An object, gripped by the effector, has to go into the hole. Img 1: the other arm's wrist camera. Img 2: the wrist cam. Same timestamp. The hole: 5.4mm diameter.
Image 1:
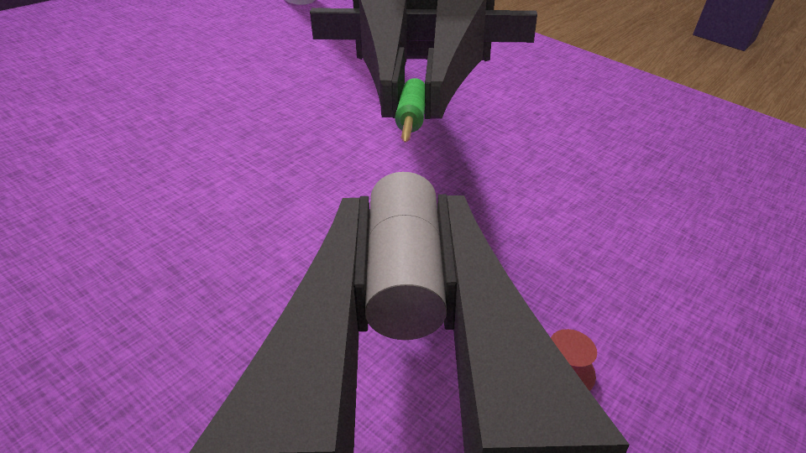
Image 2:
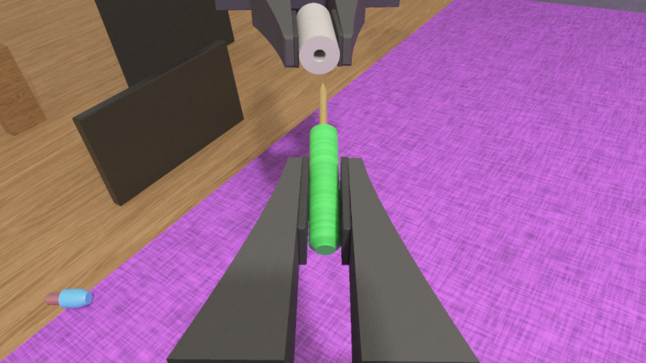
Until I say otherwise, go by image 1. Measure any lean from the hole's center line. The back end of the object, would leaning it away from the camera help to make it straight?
No
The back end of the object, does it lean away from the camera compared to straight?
Yes
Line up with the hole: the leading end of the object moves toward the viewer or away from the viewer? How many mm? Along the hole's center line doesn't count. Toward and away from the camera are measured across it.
1.0 mm away
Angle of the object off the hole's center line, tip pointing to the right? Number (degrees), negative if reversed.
-4
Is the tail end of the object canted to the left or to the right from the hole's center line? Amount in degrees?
4° right
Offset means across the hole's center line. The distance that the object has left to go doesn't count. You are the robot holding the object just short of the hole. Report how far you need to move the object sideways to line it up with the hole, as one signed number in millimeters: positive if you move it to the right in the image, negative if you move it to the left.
-0.9 mm
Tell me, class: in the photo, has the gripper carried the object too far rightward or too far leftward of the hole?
It has carried it too far rightward.
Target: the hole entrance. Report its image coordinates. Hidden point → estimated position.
[403, 199]
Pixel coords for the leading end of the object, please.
[404, 141]
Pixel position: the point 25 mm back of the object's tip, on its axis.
[408, 120]
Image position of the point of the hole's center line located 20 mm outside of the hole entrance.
[402, 159]
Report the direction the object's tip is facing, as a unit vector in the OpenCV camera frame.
[-0.05, 0.43, -0.90]
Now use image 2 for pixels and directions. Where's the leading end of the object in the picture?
[322, 83]
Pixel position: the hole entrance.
[319, 55]
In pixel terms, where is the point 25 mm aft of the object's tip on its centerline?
[323, 128]
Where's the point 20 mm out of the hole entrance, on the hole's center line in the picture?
[323, 75]
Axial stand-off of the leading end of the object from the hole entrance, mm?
29.0 mm
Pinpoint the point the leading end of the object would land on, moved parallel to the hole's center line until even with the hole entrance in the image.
[317, 53]
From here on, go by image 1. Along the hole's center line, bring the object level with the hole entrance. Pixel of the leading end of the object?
[406, 196]
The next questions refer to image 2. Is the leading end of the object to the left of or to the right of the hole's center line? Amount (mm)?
0.7 mm left
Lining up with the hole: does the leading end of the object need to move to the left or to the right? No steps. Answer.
Right
